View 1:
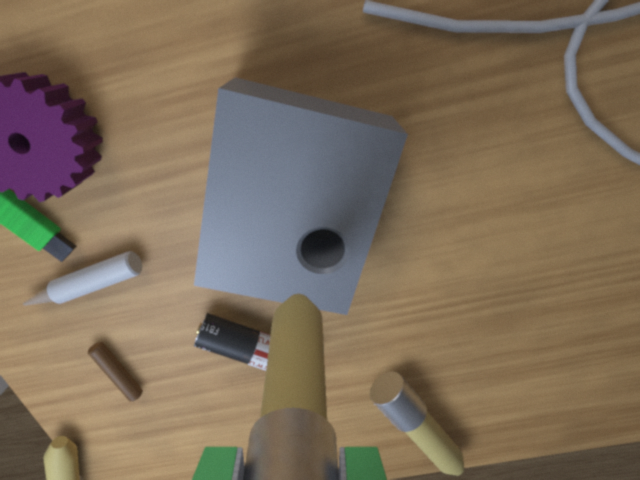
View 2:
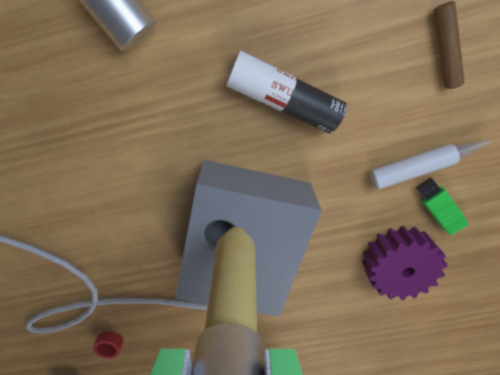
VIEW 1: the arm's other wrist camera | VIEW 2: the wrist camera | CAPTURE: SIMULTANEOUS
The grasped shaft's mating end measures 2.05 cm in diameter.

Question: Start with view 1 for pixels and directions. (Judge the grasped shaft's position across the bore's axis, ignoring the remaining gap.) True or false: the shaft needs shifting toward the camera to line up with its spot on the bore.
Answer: True
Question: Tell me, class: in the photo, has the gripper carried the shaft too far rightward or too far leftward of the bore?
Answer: It has carried it too far leftward.
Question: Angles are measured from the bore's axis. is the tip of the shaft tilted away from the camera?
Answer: yes
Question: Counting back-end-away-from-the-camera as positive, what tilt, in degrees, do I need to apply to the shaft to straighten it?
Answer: 1.5 degrees
